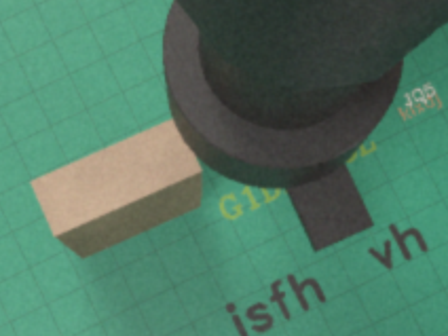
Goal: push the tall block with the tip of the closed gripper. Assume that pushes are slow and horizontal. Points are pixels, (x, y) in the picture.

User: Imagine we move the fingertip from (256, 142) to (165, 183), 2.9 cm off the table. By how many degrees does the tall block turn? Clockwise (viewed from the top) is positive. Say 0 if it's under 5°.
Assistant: 0
